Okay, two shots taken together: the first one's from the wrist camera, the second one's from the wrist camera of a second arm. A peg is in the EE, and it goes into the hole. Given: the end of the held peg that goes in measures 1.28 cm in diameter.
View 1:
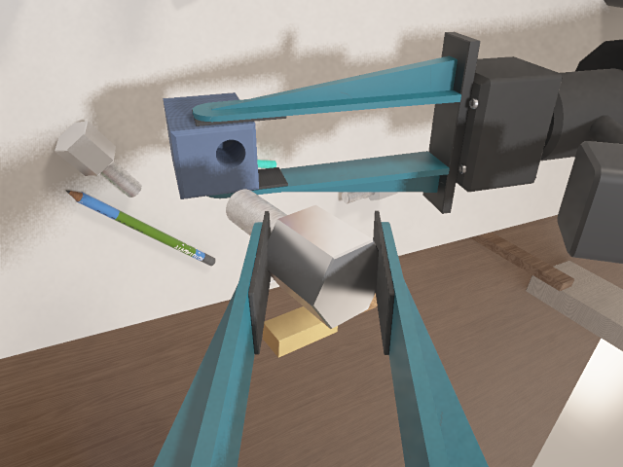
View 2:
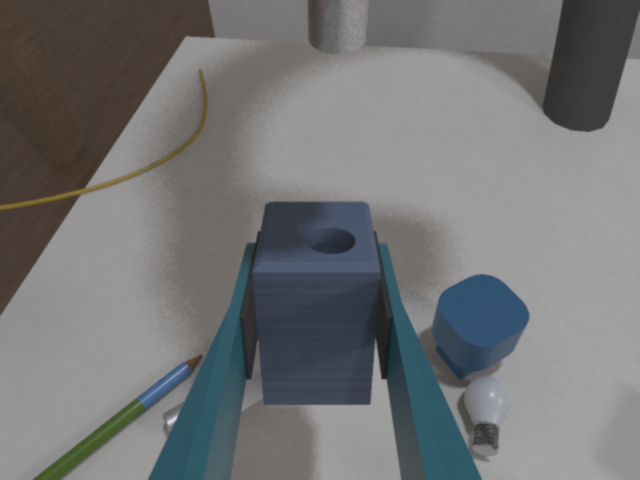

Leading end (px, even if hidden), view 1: (240, 205)
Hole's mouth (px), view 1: (230, 153)
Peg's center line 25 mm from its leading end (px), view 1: (281, 234)
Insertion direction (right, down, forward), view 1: [-0.30, -0.50, 0.81]
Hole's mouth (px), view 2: (331, 240)
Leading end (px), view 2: (336, 41)
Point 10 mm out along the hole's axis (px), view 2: (331, 207)
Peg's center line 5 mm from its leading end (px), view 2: (337, 20)
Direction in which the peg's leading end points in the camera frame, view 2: [0.00, 0.61, 0.79]
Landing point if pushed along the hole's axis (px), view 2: (333, 230)
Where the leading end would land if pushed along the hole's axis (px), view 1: (218, 153)
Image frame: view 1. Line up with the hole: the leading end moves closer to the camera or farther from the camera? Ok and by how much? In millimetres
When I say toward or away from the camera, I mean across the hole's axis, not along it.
2 mm farther
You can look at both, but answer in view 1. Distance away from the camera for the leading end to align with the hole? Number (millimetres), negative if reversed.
2
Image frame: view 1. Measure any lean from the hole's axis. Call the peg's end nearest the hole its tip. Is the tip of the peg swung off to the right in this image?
No.
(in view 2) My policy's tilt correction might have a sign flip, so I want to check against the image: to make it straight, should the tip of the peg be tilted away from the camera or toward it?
The tip should be tilted toward the camera.
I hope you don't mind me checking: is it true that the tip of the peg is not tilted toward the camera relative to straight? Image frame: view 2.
Yes
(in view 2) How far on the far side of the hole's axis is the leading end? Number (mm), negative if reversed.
5
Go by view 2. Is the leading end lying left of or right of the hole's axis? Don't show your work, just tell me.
Right
